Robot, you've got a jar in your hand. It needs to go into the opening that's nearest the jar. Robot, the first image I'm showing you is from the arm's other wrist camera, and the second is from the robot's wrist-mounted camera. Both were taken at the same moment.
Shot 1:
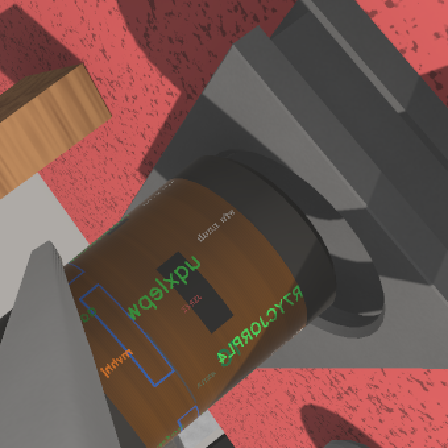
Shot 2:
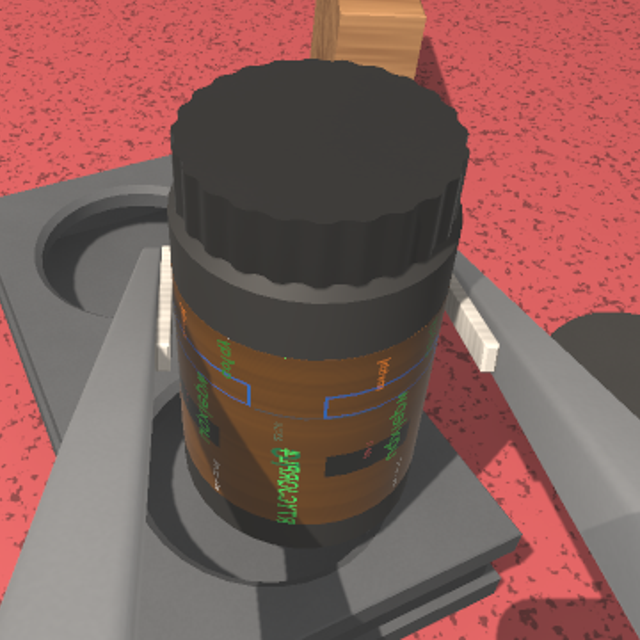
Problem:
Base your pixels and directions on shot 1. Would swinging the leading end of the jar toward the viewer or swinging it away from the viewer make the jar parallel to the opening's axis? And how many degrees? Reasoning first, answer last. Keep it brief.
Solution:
If it were straight, the jar would be seen about 66° from end-on
It's seen about 67° from end-on
Its rear end leans 67 - 66 = 1° away from the viewer, so its leading end points toward the viewer
=> Away, 1°

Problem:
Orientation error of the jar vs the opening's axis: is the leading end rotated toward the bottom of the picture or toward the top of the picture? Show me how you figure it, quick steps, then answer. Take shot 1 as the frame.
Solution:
Leading end at x=261, y=230
50 mm back along its center line: x=108, y=357
If it were straight, that would be at x=104, y=350
The difference has a component of 7.5 px toward the bottom of the picture
At about 4.1 px/mm, that's 7.5 / 4.1 = 1.8 mm
Its rear end leans asin(1.8 / 50) = 2° that way, so its leading end points toward the top of the picture
=> Up

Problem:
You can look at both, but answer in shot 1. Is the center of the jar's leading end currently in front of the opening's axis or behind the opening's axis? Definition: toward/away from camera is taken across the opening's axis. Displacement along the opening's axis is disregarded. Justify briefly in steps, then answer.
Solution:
Shot 1: leading end at x=261, y=230, opening at x=284, y=246
Shot 2: leading end at x=295, y=449, opening at x=260, y=458
Let g be the gap along the axis, d the offset away from shot 1's camera, and s the offset downward in shot 1
s ≈ -6.8 mm
In shot 1 it looks 1.5 mm out along the axis: 0.91 g + 0.42 d + 0.01 s = 1.5
In shot 2 it looks 7.6 mm across the axis (right is positive): -0.6 d - 0.8 s = 7.6
Solving: g = 3.4 mm, d = -3.6 mm
=> In front
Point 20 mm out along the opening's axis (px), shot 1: x=223, y=293
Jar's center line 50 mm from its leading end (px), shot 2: x=306, y=285
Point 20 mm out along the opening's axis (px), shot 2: x=265, y=402
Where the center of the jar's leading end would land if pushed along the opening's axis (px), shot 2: x=294, y=457
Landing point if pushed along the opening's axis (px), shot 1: x=271, y=222

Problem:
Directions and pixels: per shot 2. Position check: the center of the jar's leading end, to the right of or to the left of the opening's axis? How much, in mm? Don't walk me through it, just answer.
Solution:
Right, 7.5 mm

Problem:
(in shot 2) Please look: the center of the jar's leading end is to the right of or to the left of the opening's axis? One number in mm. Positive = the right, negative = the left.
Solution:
7.5

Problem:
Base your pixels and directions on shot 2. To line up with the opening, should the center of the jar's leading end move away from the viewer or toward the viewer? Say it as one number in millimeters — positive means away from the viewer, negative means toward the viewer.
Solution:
-1.5

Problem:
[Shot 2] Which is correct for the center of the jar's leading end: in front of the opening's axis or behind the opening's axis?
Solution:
Behind
